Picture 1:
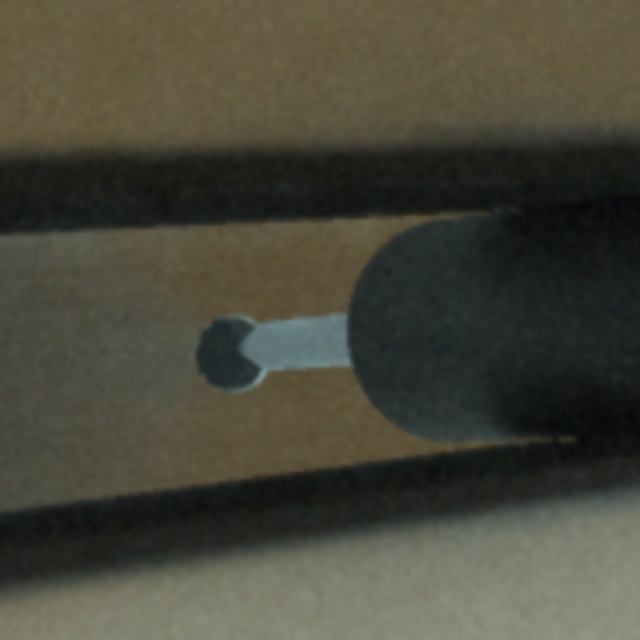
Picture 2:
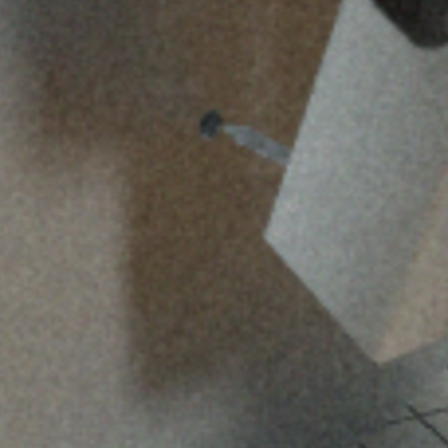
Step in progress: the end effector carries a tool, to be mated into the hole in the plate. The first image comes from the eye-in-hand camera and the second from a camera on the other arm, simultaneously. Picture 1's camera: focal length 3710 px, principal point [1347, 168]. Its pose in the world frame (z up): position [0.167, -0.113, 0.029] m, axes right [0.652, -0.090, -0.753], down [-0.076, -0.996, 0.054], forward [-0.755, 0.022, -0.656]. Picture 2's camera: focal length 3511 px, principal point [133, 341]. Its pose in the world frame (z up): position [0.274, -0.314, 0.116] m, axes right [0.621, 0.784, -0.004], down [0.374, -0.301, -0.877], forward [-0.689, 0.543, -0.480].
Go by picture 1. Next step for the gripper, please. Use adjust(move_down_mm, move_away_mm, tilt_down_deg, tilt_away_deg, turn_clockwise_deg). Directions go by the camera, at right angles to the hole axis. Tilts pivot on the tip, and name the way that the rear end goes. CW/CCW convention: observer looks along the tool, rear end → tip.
adjust(0.2, 0.4, 0, 0, 0)
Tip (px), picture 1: [240, 348]
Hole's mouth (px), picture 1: [233, 353]
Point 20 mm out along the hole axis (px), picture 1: [483, 331]
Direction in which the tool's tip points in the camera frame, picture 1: [-0.65, 0.07, 0.76]
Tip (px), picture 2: [223, 125]
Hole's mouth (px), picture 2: [211, 124]
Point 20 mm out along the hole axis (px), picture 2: [345, 194]
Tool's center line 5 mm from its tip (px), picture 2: [256, 141]
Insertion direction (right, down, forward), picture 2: [-0.62, -0.37, 0.69]
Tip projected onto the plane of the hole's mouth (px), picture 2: [212, 119]
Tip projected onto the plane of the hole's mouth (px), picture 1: [222, 350]
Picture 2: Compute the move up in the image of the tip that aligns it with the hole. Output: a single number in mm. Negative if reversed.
-0.4
